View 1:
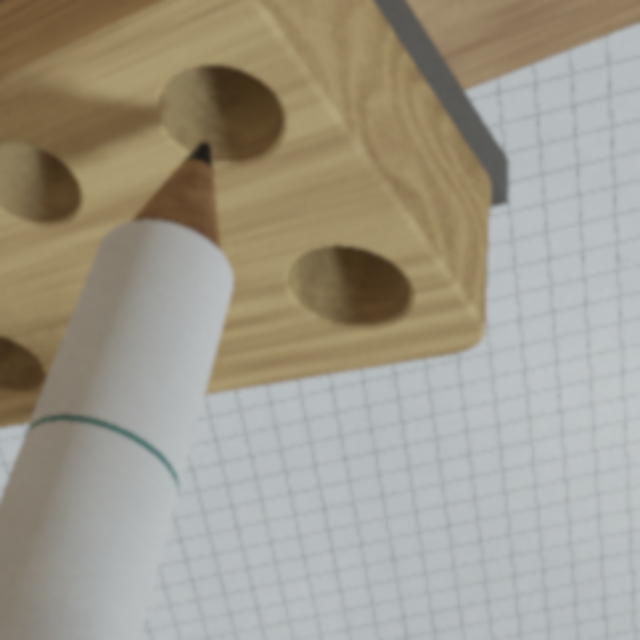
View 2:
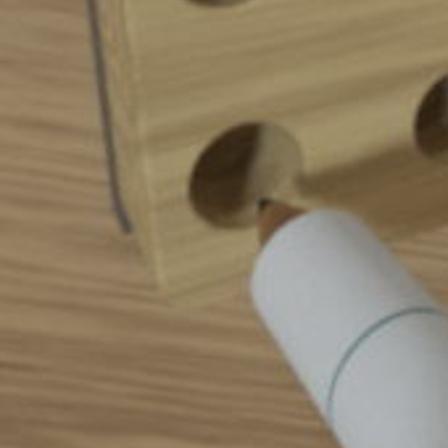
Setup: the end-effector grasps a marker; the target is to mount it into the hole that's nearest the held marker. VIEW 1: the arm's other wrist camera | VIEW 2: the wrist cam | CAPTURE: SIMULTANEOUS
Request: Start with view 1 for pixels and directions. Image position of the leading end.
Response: (204, 145)
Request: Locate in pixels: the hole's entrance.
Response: (218, 117)
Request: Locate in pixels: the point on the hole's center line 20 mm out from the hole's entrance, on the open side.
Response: (188, 211)
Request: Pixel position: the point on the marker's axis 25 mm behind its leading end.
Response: (161, 277)
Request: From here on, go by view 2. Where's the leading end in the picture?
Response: (263, 203)
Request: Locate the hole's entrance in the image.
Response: (250, 177)
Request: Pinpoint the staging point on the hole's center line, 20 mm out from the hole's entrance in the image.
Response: (288, 231)
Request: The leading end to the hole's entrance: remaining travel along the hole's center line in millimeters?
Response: 7.6 mm
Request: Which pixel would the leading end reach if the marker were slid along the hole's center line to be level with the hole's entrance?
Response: (249, 183)
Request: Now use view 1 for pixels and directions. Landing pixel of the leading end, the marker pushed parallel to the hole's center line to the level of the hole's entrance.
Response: (215, 111)
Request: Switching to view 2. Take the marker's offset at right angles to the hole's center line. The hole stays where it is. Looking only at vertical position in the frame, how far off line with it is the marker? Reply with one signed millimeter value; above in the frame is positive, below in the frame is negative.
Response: -1.0 mm
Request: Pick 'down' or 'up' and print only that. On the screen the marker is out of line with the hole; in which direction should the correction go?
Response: up
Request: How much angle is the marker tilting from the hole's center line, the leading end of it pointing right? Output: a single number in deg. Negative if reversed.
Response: -1
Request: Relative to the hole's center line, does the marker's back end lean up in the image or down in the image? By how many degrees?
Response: Up, 1°
